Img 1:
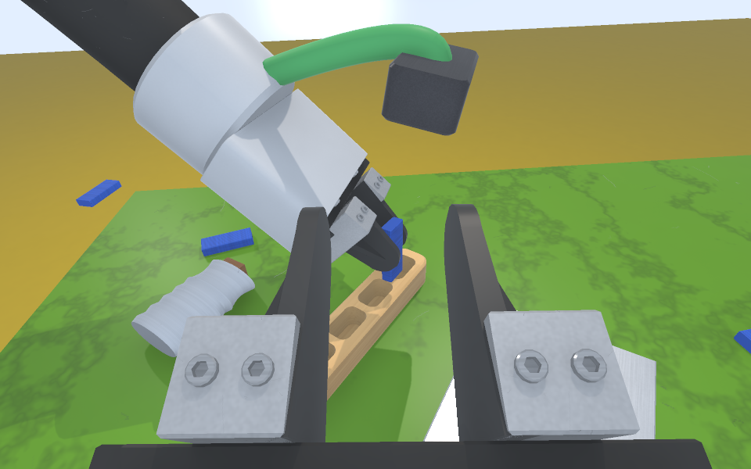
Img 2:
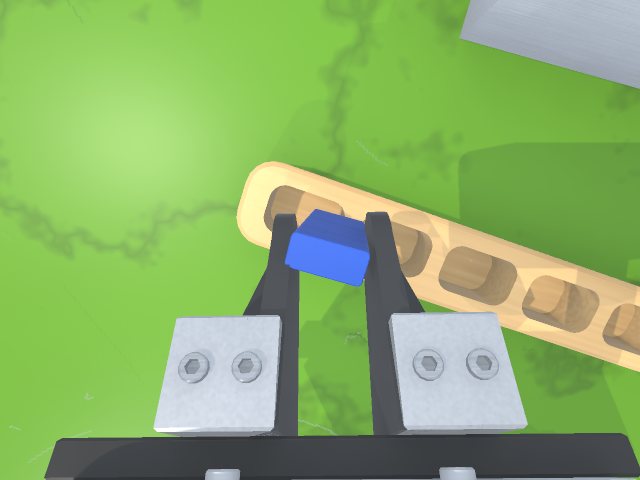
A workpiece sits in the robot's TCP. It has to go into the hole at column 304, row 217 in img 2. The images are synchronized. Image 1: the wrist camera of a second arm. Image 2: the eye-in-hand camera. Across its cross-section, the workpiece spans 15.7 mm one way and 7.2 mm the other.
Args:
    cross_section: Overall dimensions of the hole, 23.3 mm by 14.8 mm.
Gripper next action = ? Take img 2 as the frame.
Tilt the workpiece's tail end 5.4° right, pivoting on its leading end. Turn it 4.1° clockwise, as seen from its tail end. Move the workpiece 9.6 mm left and 2.7 mm up in the image. Then guide it straight in.

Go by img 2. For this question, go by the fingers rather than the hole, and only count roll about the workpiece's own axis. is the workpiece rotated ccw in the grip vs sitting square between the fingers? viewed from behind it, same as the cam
no
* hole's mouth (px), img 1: (399, 266)
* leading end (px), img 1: (392, 274)
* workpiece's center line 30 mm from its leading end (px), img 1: (392, 235)
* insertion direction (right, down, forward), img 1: [0.03, 0.79, 0.61]
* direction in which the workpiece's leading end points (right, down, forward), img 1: [0.03, 0.85, 0.53]
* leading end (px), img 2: (336, 226)
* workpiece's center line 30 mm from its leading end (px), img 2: (329, 250)
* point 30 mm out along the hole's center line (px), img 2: (298, 234)
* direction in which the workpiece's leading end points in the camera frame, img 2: [0.09, -0.20, 0.97]
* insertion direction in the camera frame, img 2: [0.00, -0.18, 0.98]
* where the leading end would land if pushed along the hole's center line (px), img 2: (336, 226)
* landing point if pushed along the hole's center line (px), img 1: (392, 275)
